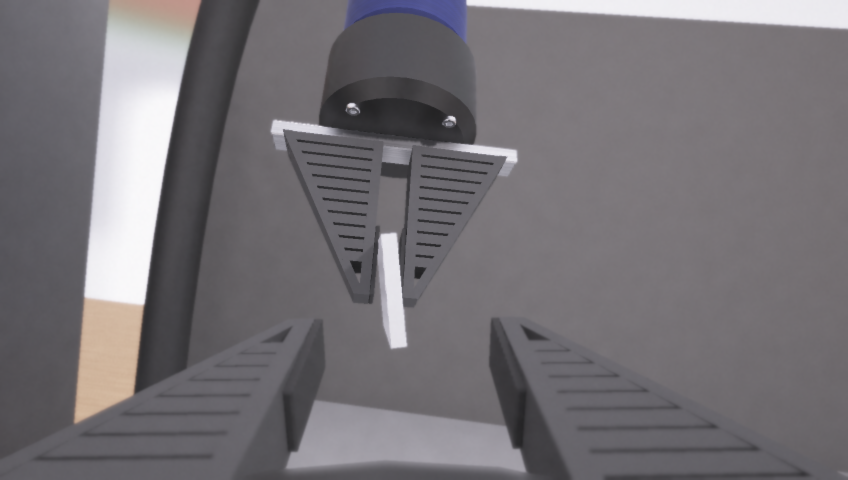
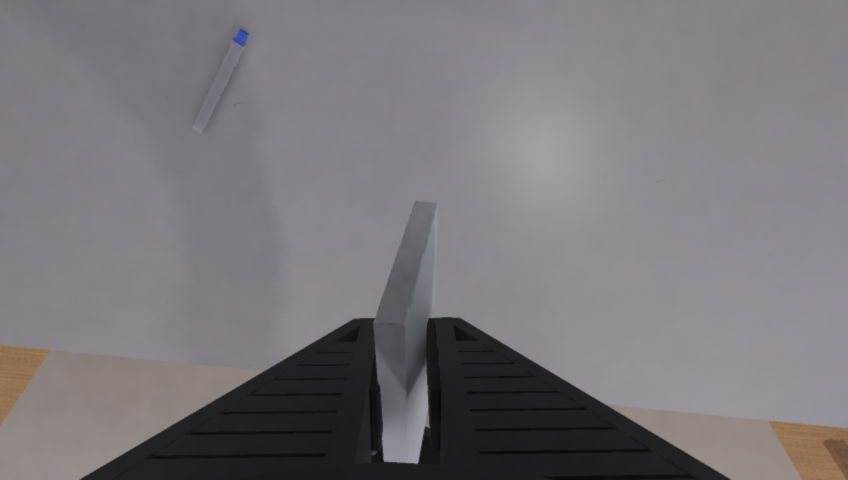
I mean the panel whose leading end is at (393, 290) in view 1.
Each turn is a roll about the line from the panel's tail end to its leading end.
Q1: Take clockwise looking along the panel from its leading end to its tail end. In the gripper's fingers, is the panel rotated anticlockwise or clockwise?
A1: anticlockwise
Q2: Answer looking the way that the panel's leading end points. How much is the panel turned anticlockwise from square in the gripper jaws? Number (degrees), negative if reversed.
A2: -10.5
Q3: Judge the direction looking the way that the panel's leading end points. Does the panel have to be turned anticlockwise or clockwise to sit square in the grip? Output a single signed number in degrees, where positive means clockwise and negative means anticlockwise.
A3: -10.5
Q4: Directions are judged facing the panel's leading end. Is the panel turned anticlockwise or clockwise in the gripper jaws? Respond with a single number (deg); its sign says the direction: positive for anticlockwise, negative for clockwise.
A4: 10.5
